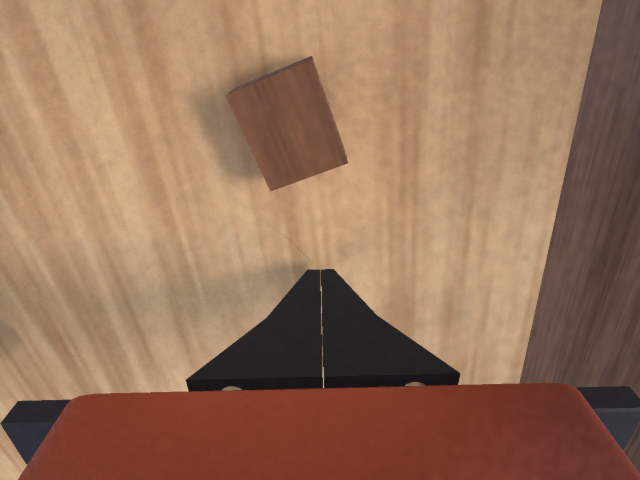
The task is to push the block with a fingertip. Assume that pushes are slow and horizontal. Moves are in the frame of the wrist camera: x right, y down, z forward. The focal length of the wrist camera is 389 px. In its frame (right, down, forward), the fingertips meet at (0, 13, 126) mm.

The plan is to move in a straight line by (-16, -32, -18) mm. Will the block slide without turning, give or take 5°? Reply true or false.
false
